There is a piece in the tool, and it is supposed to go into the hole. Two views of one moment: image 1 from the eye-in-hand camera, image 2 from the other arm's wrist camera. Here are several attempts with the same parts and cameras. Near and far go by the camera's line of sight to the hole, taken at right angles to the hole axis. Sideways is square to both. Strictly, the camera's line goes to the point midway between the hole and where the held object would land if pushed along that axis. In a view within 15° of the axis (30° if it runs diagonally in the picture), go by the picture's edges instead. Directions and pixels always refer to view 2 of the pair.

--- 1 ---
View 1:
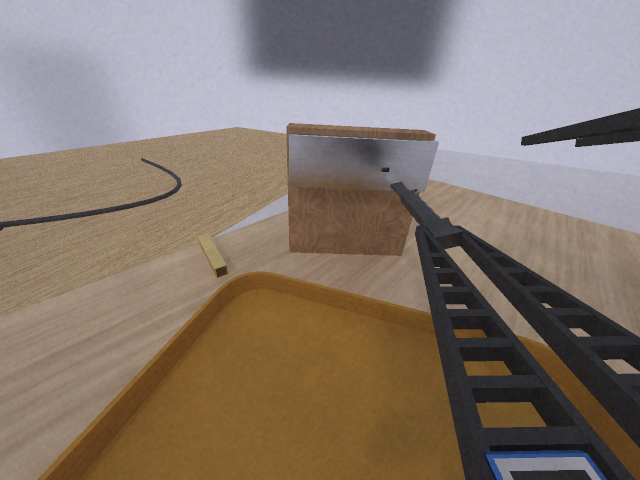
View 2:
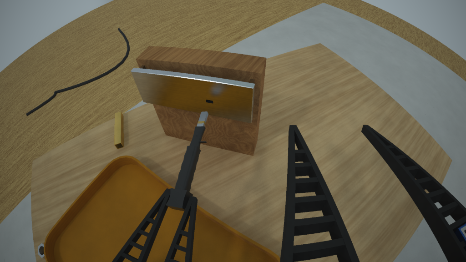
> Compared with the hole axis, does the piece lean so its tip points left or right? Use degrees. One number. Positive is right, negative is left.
-7.1
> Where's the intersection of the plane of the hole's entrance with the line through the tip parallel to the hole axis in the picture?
[209, 102]
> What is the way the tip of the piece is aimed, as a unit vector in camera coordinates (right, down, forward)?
[0.17, -0.81, 0.55]

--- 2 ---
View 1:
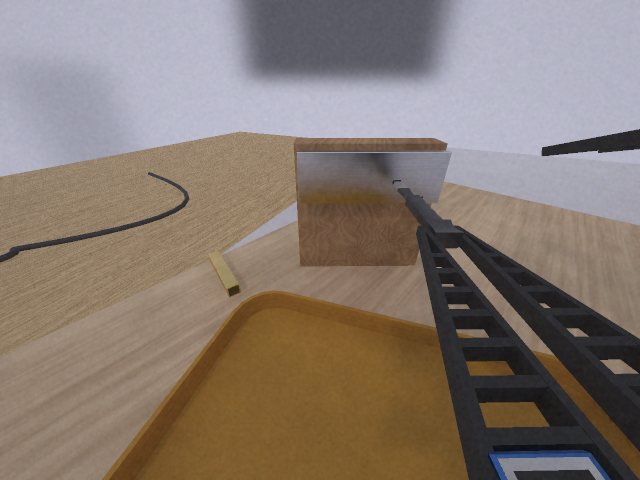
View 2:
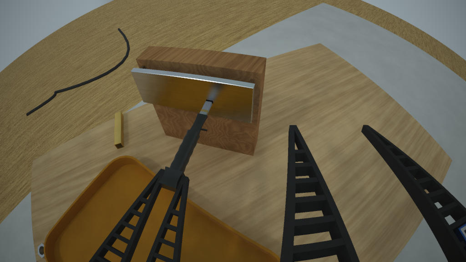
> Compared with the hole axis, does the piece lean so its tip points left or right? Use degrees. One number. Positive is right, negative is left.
0.0
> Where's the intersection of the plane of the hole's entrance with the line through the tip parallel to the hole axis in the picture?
[209, 101]
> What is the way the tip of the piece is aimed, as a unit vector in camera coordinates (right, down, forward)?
[0.27, -0.75, 0.60]

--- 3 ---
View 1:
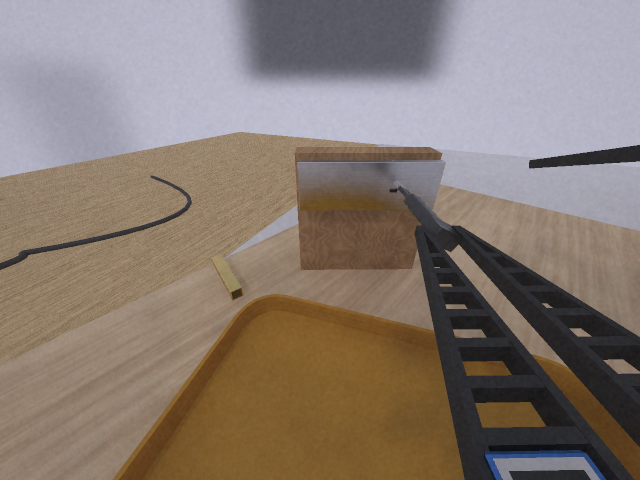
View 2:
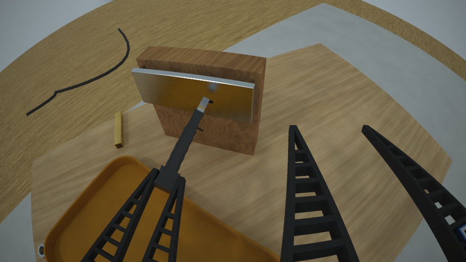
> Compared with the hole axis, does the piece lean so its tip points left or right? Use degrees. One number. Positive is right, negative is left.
0.1
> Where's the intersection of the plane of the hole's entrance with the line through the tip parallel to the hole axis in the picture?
[208, 94]
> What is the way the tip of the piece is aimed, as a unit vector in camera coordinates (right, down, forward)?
[0.27, -0.75, 0.60]

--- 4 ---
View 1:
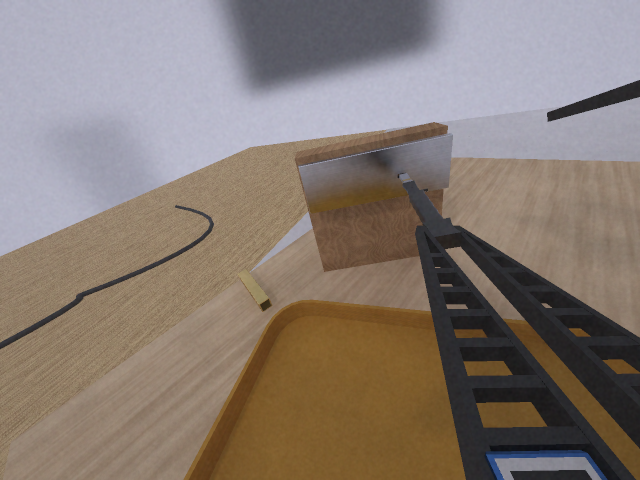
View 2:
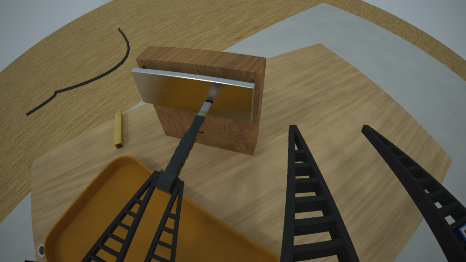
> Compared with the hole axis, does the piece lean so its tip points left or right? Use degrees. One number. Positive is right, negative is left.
1.5
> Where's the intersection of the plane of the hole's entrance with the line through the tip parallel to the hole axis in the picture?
[209, 100]
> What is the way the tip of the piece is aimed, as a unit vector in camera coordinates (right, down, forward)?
[0.33, -0.79, 0.52]

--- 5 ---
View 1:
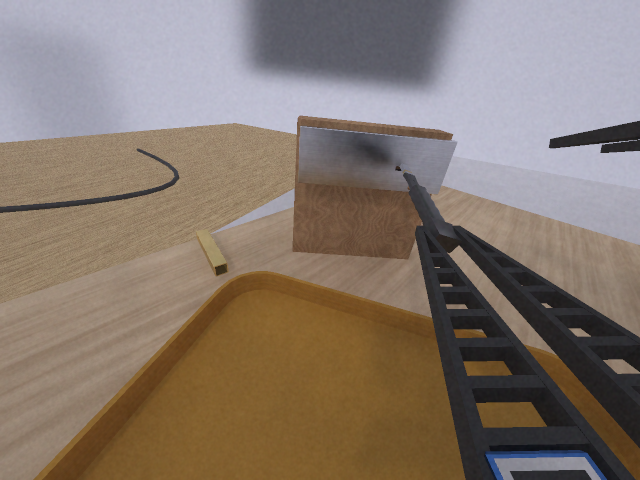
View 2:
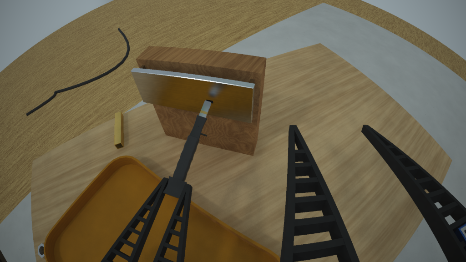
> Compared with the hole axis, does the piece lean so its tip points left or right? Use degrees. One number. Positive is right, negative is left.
-4.2
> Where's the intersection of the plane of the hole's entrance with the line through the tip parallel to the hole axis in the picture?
[209, 98]
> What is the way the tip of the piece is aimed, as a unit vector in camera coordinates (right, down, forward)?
[0.27, -0.86, 0.43]

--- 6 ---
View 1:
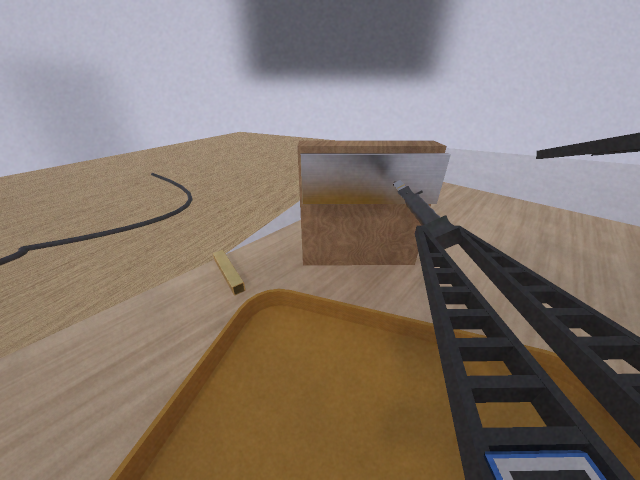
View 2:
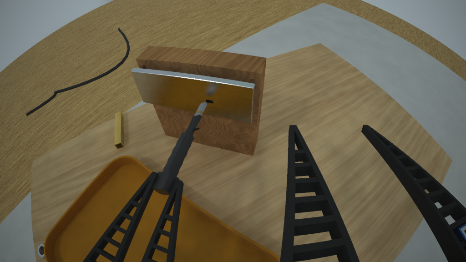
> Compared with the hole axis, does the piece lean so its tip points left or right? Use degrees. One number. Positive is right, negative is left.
0.0
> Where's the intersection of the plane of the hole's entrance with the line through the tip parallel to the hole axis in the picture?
[206, 98]
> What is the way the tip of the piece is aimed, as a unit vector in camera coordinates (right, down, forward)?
[0.27, -0.75, 0.60]
